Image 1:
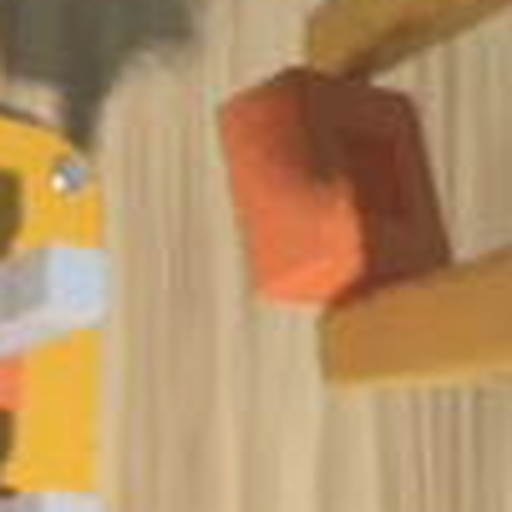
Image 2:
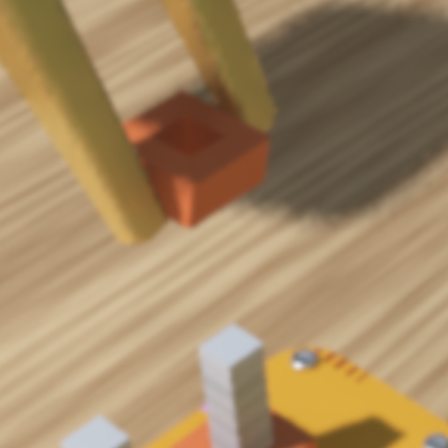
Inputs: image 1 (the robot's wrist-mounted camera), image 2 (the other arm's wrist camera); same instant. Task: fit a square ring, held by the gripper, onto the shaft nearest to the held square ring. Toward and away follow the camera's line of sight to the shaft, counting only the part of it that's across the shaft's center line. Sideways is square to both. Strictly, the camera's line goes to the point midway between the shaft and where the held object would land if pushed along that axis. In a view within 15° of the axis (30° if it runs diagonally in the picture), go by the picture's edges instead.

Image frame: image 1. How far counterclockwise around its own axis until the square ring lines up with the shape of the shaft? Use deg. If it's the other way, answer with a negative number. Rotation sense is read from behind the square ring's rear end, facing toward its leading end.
-9
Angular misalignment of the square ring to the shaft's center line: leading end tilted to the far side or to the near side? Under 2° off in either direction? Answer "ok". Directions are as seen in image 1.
near side
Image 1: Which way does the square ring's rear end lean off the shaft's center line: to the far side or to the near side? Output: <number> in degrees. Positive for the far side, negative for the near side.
10
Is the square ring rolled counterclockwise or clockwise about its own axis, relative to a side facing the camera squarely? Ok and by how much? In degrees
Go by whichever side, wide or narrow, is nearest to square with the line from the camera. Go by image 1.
clockwise, 22°
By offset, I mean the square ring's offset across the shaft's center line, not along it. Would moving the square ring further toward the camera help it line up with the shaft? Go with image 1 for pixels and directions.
No
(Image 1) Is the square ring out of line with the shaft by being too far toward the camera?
Yes
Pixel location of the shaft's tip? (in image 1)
[76, 278]
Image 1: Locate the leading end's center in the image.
[296, 213]
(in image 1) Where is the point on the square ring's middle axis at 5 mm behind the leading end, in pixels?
[346, 188]
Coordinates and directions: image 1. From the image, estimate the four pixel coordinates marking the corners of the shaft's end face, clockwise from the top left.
[49, 239], [104, 252], [103, 317], [48, 305]
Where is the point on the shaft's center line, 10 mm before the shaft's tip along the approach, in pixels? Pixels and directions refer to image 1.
[141, 251]
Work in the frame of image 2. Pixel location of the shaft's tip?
[230, 345]
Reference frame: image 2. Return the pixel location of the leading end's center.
[183, 180]
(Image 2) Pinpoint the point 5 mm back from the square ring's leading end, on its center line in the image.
[186, 152]
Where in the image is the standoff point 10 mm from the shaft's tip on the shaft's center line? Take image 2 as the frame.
[224, 294]
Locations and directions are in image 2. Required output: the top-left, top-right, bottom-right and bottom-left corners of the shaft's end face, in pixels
[198, 347], [232, 323], [263, 343], [228, 367]
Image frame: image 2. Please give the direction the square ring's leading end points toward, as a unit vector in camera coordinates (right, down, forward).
[-0.18, 0.86, 0.48]
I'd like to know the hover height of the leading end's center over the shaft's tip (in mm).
32 mm
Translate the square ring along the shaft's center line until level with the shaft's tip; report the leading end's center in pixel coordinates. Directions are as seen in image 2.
[206, 351]
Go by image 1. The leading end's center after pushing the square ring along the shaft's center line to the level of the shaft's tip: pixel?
[61, 307]
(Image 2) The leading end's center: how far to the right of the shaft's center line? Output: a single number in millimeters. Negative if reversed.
-4
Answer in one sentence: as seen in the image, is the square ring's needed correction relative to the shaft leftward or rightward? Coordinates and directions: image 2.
Its needed correction is rightward.
